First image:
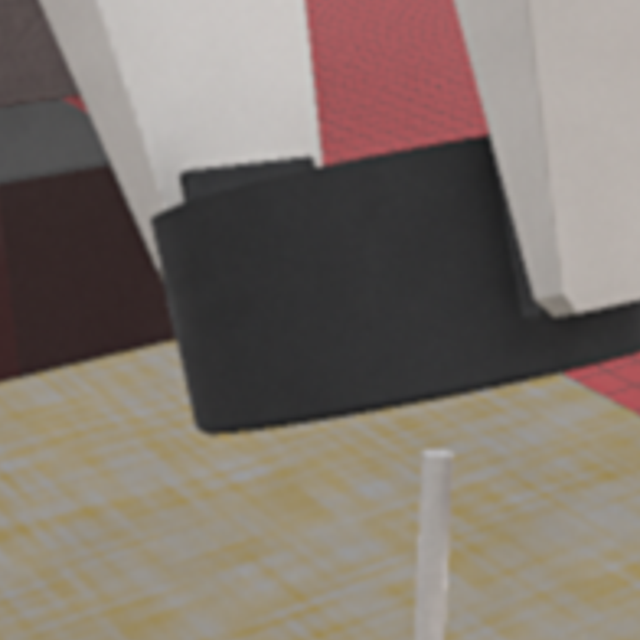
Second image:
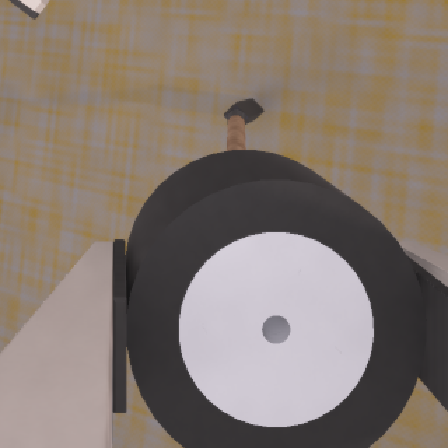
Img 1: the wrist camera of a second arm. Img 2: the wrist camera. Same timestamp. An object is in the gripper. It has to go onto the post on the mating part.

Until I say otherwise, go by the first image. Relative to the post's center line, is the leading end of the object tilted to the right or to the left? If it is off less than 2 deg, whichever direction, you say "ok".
right

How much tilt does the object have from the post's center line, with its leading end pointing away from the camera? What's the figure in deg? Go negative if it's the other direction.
-5

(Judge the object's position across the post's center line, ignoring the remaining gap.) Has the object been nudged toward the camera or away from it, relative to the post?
Away from it

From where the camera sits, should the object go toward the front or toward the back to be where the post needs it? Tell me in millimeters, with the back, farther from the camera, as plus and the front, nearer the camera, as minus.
-1 mm

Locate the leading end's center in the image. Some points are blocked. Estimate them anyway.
(430, 387)

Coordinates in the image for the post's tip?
(437, 453)

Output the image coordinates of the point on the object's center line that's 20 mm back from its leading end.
(392, 195)

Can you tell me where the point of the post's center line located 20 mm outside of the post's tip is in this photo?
(447, 259)

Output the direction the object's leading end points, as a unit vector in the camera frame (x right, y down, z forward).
[0.19, 0.97, 0.15]

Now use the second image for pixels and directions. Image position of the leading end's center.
(243, 267)

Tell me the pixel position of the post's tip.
(236, 250)

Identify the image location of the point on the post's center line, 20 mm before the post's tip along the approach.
(235, 308)

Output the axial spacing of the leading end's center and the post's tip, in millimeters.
7 mm

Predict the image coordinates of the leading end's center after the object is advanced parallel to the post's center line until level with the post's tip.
(243, 250)

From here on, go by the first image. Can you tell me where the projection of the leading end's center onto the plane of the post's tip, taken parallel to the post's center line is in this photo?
(427, 450)
